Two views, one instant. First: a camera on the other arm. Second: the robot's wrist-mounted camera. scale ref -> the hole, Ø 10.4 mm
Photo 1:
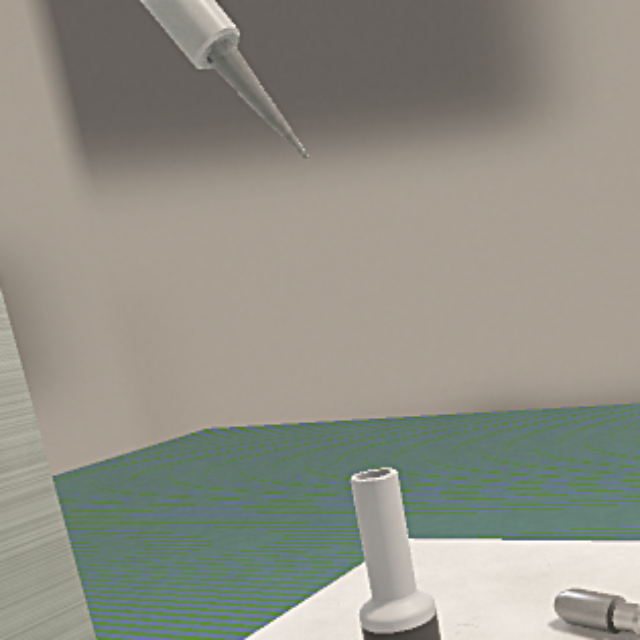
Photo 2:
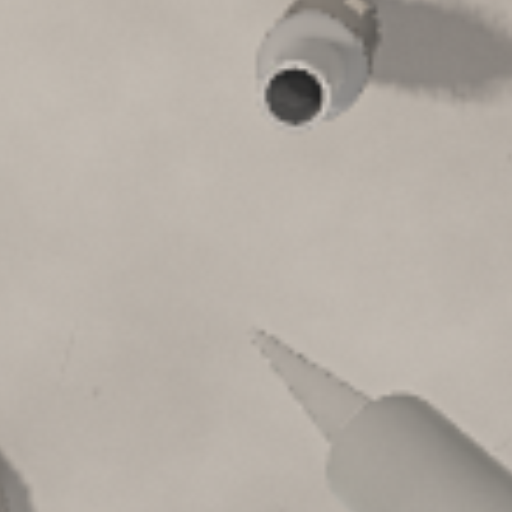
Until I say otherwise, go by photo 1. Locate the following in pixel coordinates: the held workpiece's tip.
(306, 157)
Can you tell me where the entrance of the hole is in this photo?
(373, 474)
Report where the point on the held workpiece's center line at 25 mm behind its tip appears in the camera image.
(244, 82)
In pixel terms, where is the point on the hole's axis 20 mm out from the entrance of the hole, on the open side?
(361, 405)
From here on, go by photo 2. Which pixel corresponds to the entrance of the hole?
(294, 96)
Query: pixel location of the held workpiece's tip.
(254, 333)
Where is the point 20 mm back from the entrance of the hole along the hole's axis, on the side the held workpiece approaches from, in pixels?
(284, 113)
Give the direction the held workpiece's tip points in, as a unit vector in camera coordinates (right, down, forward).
[-0.61, -0.31, 0.73]
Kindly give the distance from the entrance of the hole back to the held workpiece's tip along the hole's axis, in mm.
88.5
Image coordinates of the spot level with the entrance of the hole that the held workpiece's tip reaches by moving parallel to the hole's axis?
(306, 197)
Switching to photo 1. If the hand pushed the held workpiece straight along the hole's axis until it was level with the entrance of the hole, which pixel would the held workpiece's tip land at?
(361, 463)
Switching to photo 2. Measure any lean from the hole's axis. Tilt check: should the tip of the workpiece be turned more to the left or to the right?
right
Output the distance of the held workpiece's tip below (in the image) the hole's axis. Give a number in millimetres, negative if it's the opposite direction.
18.8
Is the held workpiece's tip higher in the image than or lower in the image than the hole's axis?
Lower
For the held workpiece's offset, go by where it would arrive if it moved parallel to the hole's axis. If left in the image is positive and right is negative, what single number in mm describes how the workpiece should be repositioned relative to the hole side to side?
+1.4 mm
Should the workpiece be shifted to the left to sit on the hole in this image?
Yes
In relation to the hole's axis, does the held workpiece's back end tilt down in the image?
Yes
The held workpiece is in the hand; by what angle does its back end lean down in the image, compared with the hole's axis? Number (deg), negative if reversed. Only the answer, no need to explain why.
10
